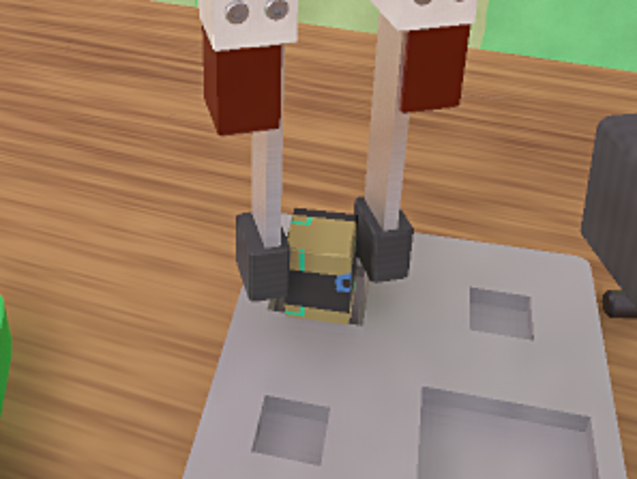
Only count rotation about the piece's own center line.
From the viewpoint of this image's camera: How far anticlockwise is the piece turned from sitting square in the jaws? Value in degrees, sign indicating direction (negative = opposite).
-26
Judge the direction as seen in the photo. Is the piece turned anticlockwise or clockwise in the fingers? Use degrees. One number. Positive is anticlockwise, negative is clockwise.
-26
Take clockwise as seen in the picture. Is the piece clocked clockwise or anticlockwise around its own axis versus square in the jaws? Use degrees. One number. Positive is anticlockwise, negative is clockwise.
-26
